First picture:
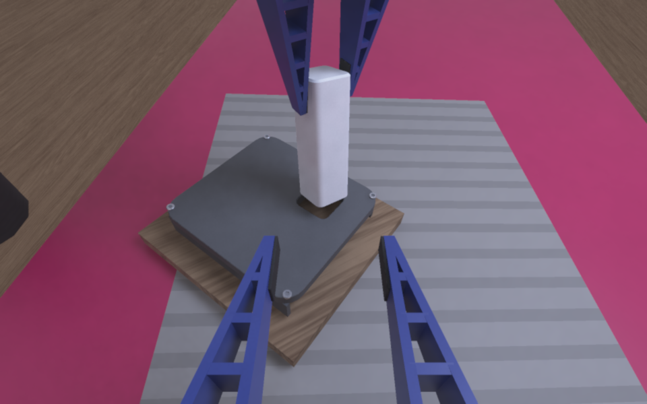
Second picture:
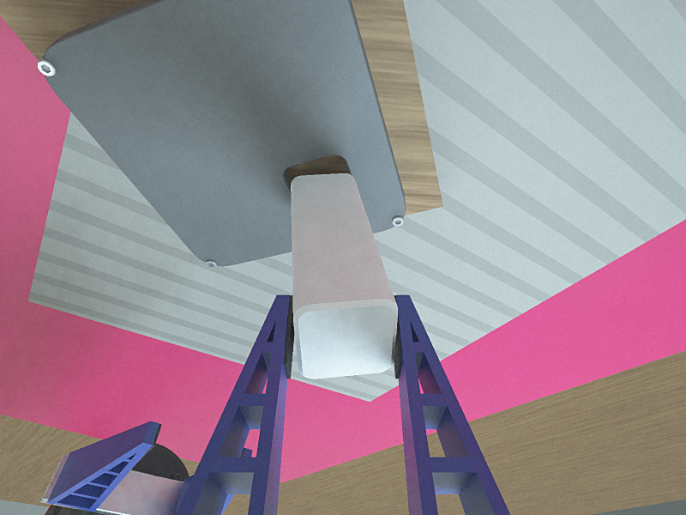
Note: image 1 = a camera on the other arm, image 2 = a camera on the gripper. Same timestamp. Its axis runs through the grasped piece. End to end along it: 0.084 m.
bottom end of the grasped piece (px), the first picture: x=323, y=194
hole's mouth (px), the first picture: x=320, y=199
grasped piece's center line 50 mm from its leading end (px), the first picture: x=322, y=128
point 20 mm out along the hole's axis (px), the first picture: x=321, y=181
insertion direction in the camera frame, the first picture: [-0.05, 0.63, 0.78]
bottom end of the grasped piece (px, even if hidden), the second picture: x=323, y=202
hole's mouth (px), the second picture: x=322, y=187
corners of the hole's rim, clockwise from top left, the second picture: x=280, y=170, x=342, y=153, x=361, y=202, x=304, y=216
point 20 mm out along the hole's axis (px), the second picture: x=320, y=218
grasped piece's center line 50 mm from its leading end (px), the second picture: x=334, y=270
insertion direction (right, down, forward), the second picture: [0.00, -0.74, 0.67]
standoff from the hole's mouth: 7.4 mm
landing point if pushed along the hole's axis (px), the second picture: x=324, y=191
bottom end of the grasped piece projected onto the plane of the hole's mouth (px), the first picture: x=323, y=201
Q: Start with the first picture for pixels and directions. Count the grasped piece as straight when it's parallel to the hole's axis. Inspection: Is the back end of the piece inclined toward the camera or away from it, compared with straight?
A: The back end is inclined 15.5° away from the camera.
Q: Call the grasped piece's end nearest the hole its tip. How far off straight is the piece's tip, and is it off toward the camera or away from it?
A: 15.5°, toward the camera
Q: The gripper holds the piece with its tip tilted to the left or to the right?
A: The tip is tilted to the right.
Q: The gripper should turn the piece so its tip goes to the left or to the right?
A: So the tip goes to the left.
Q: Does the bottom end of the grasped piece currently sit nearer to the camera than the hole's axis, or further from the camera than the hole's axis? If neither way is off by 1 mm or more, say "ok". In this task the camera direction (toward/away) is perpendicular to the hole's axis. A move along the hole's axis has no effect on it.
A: nearer
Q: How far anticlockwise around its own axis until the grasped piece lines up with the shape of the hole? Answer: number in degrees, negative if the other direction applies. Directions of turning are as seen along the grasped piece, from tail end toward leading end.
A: 17.8
